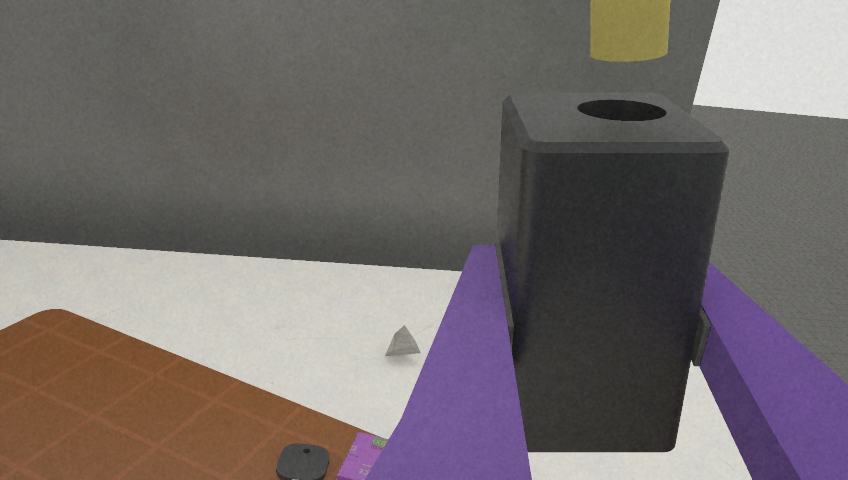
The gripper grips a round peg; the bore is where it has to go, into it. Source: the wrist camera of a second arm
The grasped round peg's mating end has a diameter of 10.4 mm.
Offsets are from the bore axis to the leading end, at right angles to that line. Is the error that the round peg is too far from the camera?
Yes
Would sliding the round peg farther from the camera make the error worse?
Yes
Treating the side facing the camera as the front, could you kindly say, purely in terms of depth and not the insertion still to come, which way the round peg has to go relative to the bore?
Toward the front
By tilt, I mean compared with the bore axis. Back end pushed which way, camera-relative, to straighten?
Away from the camera.
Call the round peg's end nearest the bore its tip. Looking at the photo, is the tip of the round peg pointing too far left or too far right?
It's pointing too far right.
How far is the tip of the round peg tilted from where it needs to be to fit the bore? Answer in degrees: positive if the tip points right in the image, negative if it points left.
+4.7°
